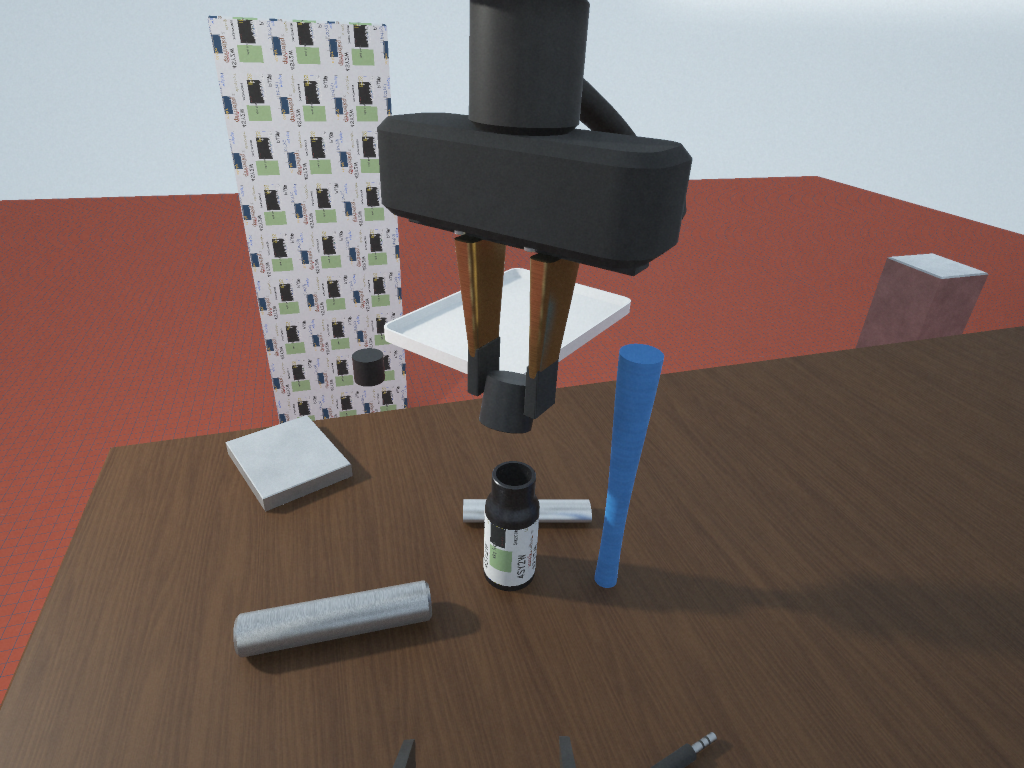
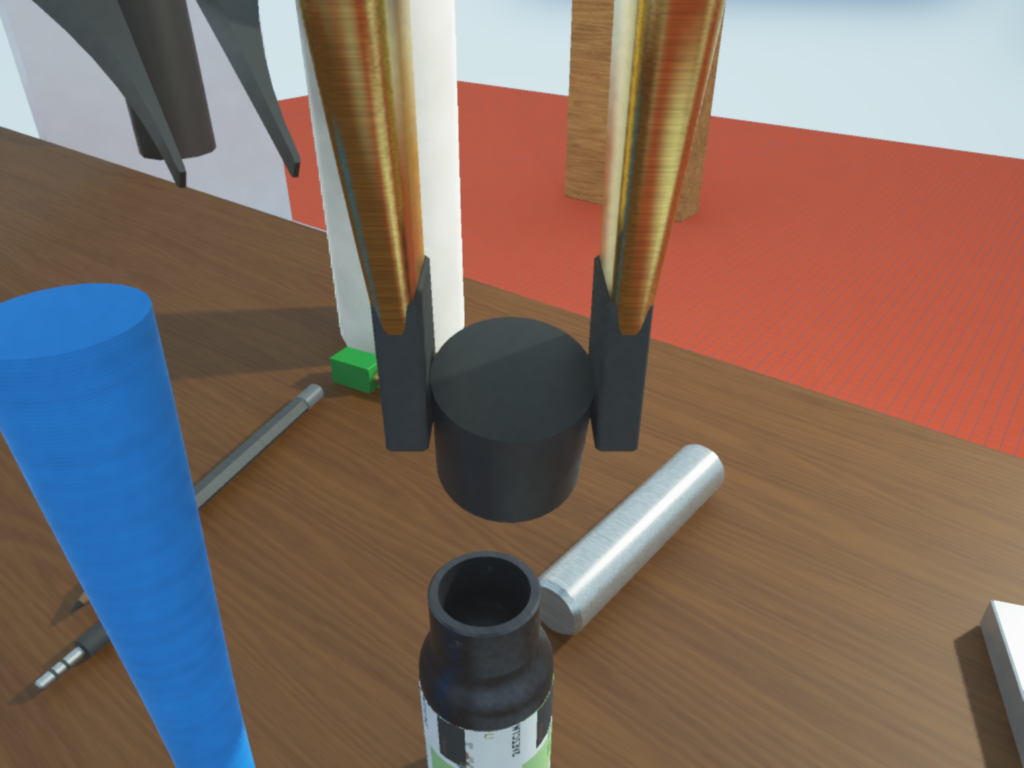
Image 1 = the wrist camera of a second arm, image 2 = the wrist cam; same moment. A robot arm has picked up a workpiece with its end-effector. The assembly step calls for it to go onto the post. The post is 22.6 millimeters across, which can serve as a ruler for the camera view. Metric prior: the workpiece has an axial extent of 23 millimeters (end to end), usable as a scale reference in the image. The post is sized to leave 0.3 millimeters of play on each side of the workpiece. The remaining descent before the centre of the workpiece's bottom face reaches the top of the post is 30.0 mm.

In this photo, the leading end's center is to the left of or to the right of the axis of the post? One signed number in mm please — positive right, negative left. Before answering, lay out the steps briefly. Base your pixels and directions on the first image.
Leading end at x=505, y=424, post at x=514, y=474
Gap along the axis ≈ 30.0 mm
Pushed straight on, it lands at x=503, y=473
Its miss has a component of 10.9 px left
Scale that way ≈ 1.97 px/mm
Offset = 10.9 / 1.97 = 5.5 mm
=> -5.5
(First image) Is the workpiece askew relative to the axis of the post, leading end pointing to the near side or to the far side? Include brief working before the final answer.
If it were straight, the workpiece would be seen about 56° from end-on
It's seen about 73° from end-on
Its top leans 73 - 56 = 17° to the far side, so its leading end points to the near side
=> Near side
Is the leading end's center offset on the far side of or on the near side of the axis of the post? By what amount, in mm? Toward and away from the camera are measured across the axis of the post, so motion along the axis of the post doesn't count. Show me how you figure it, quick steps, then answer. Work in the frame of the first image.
The first image: leading end at x=505, y=424, post at x=514, y=474
The second image: leading end at x=508, y=460, post at x=484, y=589
Let g be the gap along the axis, d the offset away from the first image's camera, and s the offset to the right in the first image
s ≈ -5.5 mm
In the first image it looks 23.6 mm out along the axis: 0.78 g + 0.63 d + 0.01 s = 23.6
In the second image it looks 22.3 mm out along the axis: 0.68 g - 0.63 d - 0.36 s = 22.3
Solving: g = 30.1 mm, d = 0.3 mm
=> Far side, 0.3 mm
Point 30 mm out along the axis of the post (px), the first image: x=516, y=425
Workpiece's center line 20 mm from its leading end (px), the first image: x=512, y=384
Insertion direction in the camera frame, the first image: [-0.04, 0.87, 0.48]
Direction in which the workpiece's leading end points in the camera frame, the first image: [-0.18, 0.96, 0.21]
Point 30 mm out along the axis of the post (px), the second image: x=481, y=469
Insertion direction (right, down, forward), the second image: [0.00, 0.85, 0.52]
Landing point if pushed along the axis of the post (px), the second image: x=508, y=579
